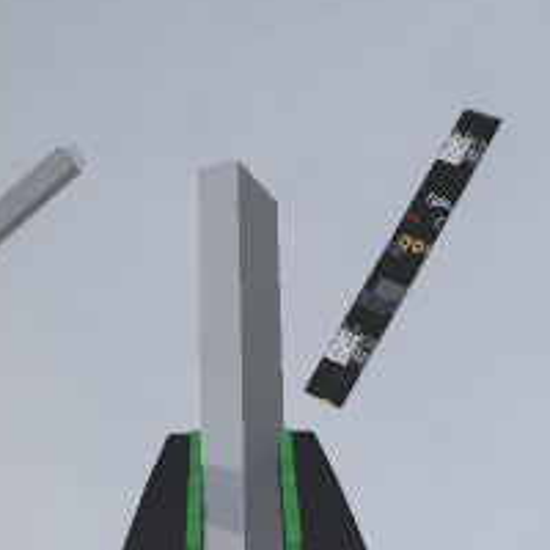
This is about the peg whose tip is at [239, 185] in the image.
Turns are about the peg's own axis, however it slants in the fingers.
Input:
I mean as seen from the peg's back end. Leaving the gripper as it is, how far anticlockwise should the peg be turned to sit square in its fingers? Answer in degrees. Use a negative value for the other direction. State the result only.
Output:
-23.1
